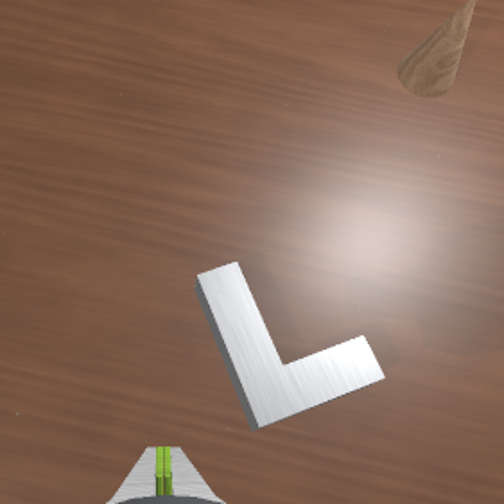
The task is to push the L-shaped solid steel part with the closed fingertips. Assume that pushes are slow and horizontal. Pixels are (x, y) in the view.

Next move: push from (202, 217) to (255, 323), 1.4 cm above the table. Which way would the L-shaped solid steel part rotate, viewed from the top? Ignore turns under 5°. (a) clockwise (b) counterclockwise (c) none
c
